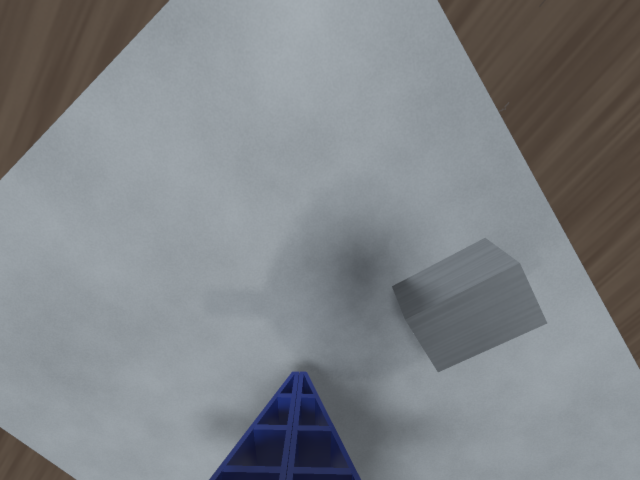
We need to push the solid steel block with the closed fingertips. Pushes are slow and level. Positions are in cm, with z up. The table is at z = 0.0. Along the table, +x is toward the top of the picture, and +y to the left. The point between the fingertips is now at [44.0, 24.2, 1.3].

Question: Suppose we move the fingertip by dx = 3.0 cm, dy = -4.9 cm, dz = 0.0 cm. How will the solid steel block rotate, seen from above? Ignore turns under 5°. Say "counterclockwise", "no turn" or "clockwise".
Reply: no turn

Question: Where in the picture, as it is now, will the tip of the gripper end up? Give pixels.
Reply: [424, 322]

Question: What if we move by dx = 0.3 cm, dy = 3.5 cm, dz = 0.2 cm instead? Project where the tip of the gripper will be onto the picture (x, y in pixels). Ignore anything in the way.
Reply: [215, 379]
